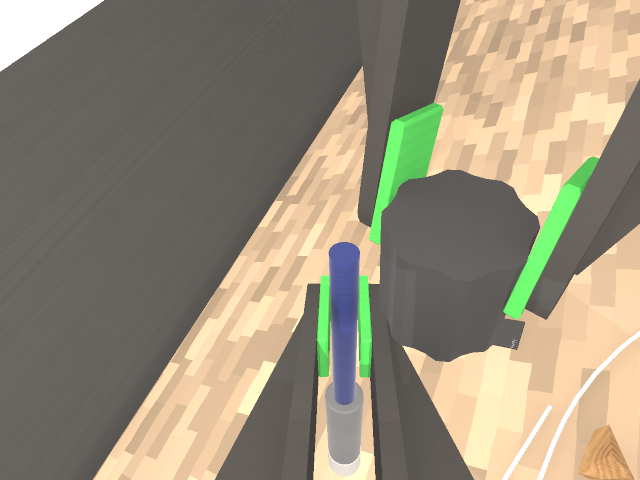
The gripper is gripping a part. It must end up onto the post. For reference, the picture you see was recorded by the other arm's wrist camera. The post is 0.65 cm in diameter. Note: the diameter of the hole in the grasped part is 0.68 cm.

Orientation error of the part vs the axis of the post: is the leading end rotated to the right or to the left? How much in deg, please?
2 degrees right
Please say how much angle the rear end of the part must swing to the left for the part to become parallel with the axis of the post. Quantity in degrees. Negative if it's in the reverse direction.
-2
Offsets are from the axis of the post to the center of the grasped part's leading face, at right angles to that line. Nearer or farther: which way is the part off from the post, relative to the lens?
Nearer
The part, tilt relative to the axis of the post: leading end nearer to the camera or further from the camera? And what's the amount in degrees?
6 degrees further
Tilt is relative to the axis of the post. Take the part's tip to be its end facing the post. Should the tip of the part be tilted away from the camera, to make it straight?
No
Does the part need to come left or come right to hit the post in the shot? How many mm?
Left, 18.7 mm
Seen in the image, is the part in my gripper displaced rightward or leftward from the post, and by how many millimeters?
Rightward, 18.7 mm
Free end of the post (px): (344, 252)
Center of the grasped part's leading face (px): (440, 307)
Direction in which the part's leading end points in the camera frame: [0.10, 0.65, 0.76]
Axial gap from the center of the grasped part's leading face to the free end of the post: 3.0 mm
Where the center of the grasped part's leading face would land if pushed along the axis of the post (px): (437, 317)
